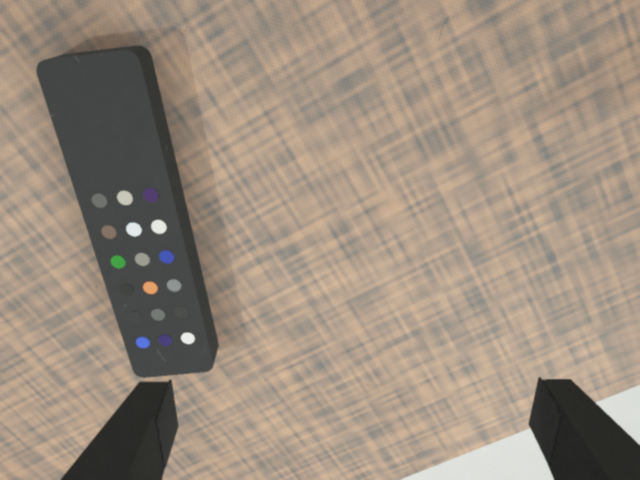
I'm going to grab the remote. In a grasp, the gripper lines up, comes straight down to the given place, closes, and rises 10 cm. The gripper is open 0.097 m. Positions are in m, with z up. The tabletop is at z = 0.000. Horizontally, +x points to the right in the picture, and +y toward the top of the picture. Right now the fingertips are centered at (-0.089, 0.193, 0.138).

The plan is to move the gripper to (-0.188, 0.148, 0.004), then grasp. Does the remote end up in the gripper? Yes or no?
Yes

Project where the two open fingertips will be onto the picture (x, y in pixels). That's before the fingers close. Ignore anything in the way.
(55, 290) and (239, 289)

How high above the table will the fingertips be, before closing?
0.004 m

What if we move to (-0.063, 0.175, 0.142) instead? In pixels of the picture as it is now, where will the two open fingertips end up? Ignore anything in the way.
(272, 460) and (618, 457)

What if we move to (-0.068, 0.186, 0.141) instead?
(254, 429) and (609, 426)

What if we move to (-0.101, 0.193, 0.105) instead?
(162, 331) and (460, 330)

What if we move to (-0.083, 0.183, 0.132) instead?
(207, 412) and (542, 410)

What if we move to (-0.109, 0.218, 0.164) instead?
(37, 398) and (503, 395)
